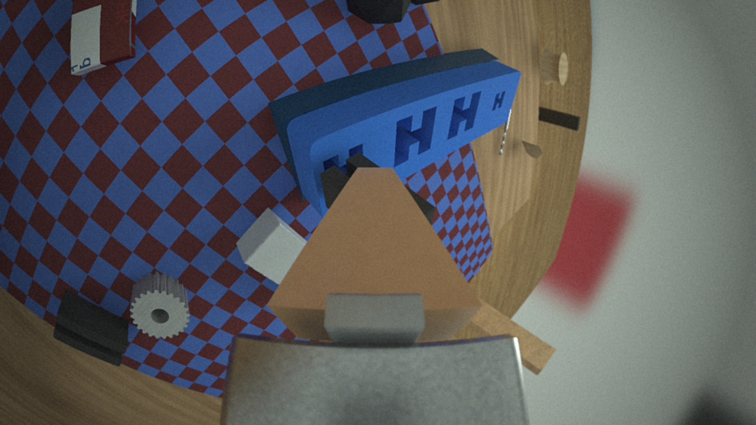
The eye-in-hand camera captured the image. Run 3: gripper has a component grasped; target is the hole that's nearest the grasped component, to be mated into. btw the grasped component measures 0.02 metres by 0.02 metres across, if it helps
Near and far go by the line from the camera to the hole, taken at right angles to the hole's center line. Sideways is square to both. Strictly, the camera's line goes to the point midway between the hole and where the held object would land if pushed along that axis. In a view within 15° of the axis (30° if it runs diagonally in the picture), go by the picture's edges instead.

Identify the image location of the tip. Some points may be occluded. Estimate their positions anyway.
[341, 179]
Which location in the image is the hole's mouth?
[345, 170]
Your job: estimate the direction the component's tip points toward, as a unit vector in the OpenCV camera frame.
[-0.67, -0.57, 0.47]
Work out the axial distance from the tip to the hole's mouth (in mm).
4 mm
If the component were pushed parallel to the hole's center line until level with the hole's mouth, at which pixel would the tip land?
[335, 174]
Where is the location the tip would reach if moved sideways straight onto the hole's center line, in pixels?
[350, 175]
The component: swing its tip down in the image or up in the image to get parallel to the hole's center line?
Up
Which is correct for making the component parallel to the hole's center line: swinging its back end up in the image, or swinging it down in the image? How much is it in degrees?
Down, 3°
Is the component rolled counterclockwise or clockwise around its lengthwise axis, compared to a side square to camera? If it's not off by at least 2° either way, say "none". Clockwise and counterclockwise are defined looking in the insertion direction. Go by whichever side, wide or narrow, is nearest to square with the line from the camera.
Clockwise
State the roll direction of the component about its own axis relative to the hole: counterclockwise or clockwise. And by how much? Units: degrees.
0°
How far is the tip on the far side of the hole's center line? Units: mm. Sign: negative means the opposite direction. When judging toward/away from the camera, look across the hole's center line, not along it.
-3
